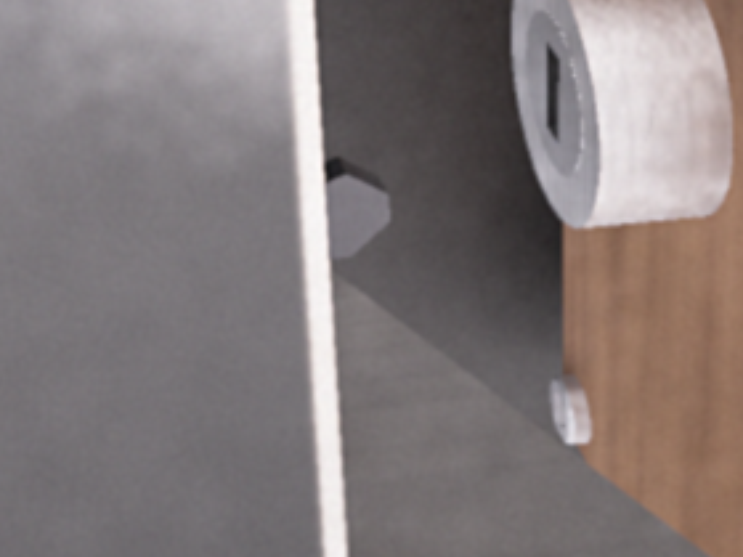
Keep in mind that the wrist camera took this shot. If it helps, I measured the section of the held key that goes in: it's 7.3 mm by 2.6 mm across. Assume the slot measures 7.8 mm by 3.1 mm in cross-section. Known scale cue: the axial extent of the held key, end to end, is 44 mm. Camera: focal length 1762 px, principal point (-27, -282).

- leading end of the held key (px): (384, 198)
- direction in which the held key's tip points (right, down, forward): [0.99, -0.12, 0.02]
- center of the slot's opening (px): (553, 92)
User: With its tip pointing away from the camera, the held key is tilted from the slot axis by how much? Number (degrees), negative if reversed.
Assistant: 1
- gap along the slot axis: 17 mm
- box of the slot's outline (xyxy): [546, 40, 559, 145]
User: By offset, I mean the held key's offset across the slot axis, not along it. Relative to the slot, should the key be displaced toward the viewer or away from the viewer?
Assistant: Away from the viewer
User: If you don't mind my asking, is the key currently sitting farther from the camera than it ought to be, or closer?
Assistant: closer
